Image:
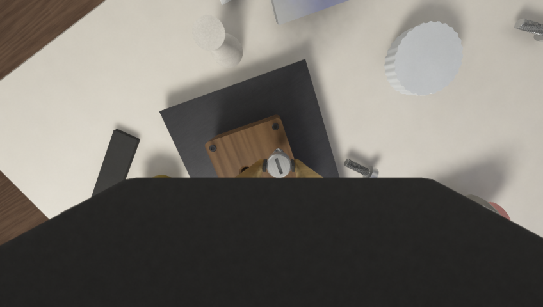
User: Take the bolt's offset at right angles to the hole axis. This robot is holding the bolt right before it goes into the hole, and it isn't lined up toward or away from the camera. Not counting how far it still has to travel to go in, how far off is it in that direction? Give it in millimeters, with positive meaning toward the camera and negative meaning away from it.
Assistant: +20.1 mm
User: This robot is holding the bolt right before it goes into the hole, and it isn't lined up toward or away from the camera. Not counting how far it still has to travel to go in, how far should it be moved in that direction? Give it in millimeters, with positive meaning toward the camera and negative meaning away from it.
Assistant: -20.1 mm
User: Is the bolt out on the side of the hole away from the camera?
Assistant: No
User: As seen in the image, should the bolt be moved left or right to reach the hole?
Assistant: Left
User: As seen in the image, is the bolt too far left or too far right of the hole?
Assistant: Too far right
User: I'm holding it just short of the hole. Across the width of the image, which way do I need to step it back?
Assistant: To the left.
